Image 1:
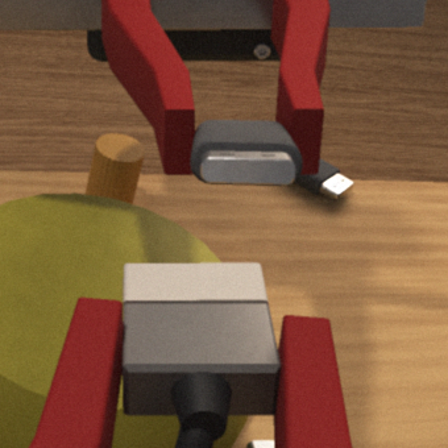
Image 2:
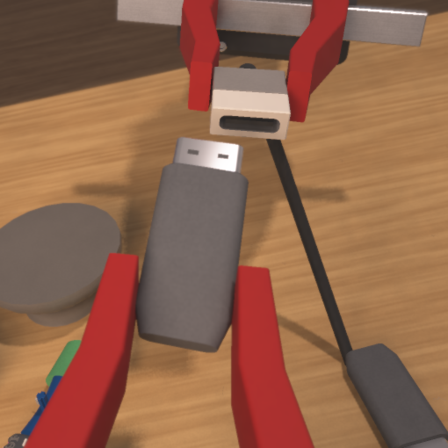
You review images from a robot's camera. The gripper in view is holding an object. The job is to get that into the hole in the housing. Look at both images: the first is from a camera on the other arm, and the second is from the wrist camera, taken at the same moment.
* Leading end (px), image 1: (247, 171)
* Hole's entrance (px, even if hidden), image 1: (191, 286)
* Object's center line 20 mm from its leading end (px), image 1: (244, 154)
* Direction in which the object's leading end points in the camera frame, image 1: [-0.10, 0.13, -0.99]
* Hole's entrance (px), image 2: (249, 124)
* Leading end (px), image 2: (210, 145)
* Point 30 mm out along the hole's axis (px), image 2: (252, 193)
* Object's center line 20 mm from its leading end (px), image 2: (198, 217)
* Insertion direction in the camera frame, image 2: [0.13, -0.58, 0.81]
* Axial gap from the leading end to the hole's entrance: 22 mm
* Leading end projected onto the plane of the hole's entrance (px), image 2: (212, 97)
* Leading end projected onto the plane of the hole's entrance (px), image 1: (263, 245)

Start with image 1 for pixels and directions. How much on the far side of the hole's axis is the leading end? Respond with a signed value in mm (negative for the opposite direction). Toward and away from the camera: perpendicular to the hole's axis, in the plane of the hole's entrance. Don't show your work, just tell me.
-6

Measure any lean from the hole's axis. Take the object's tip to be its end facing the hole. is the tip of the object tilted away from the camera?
no

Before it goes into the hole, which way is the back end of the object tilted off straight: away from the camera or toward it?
The back end is tilted 22.0° away from the camera.

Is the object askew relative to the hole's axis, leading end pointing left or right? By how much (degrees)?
1.4 degrees left

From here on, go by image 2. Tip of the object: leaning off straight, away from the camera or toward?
Toward

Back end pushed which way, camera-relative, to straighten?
Toward the camera.
